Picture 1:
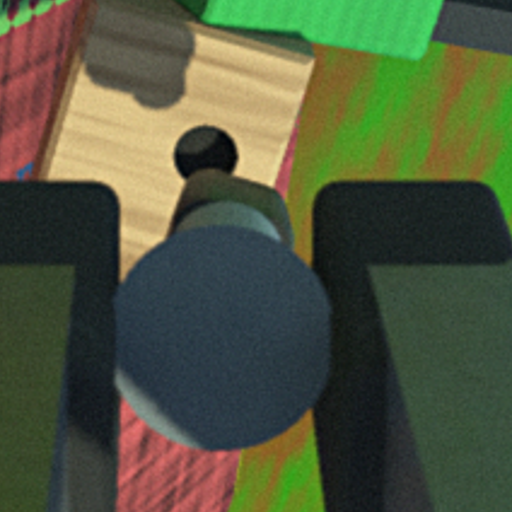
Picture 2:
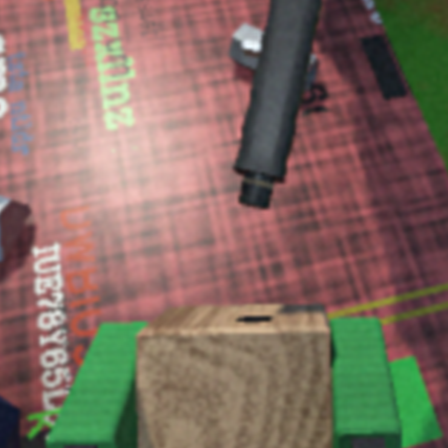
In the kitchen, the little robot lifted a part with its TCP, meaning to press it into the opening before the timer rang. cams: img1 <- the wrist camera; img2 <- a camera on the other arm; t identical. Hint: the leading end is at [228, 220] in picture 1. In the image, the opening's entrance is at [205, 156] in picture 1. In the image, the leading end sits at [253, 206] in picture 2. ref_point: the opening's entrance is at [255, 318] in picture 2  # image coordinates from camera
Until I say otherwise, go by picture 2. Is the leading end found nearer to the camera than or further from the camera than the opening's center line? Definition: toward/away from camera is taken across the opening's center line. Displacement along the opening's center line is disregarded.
nearer

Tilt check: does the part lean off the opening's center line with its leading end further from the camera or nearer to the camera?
nearer

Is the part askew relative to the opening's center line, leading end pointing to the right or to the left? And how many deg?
left, 13 degrees

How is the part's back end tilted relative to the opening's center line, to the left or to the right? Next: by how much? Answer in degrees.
right, 13 degrees

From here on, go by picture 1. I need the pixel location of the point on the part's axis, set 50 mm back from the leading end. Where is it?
[224, 277]

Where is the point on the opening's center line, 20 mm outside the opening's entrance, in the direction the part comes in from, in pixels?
[211, 222]

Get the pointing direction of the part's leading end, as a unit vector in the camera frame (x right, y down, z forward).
[0.03, -0.04, 1.00]

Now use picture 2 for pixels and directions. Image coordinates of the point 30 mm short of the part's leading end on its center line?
[290, 29]

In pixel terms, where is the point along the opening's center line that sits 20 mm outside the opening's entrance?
[253, 196]

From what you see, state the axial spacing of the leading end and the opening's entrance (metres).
0.0183 m

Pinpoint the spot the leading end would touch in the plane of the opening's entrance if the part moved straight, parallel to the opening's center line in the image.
[255, 320]

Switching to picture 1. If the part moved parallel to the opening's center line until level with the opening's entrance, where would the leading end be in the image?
[222, 159]
